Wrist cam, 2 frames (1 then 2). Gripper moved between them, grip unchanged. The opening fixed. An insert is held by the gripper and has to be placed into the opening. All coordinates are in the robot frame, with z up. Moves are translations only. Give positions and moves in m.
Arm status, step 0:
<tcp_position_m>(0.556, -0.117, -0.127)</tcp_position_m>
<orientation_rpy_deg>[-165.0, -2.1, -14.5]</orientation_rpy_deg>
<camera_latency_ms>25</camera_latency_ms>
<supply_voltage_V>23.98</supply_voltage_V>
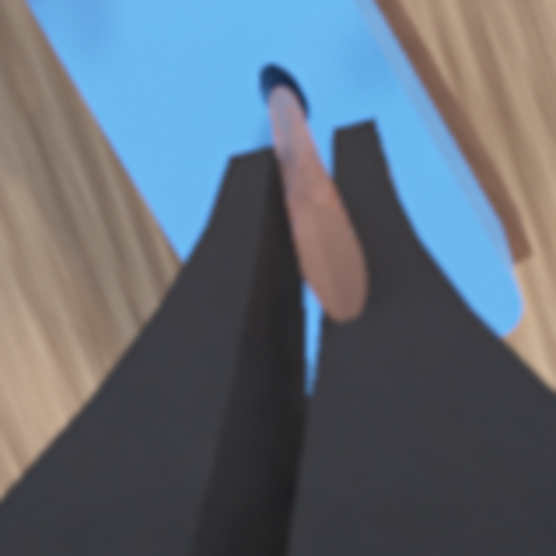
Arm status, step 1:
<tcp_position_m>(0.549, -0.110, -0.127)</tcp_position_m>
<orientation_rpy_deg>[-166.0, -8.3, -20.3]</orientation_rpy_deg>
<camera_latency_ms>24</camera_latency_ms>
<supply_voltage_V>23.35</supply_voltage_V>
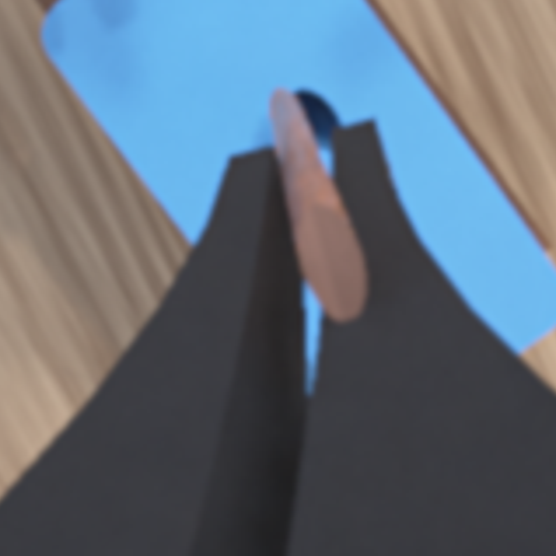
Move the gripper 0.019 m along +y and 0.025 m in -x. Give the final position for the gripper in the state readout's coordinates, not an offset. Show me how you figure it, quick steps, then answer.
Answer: Now at (0.549, -0.110, -0.127)
Move by (-0.025, 0.019, 0.000)
x: 0.549 - 0.025 = 0.524
y: -0.110 + 0.019 = -0.091
z: -0.127 + 0.000 = -0.127
Answer: (0.524, -0.091, -0.127)
